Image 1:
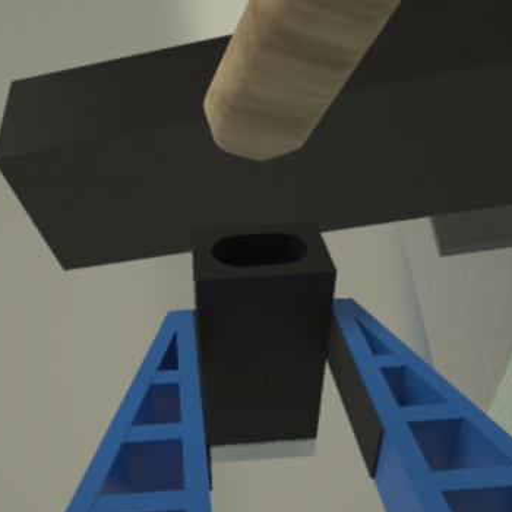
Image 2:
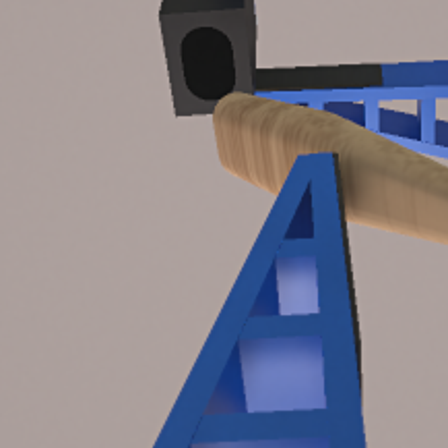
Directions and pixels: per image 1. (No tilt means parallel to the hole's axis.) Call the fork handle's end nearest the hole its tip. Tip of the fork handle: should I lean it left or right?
Right.
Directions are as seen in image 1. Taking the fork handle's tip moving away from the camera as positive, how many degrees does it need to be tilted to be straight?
-23°
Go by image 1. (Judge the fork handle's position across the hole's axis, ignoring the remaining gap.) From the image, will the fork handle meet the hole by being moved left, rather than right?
No
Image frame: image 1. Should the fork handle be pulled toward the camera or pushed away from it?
pushed
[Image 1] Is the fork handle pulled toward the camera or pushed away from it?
pulled
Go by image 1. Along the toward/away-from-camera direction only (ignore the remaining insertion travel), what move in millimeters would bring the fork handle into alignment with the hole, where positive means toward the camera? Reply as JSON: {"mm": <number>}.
{"mm": -4.8}
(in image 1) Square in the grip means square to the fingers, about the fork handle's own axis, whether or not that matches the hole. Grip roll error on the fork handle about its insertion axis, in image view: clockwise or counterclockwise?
counterclockwise
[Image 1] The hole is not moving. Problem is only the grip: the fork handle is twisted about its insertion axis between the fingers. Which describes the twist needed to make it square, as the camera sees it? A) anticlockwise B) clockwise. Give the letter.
B
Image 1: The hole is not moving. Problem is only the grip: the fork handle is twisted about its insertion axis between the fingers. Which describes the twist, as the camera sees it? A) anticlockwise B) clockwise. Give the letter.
A
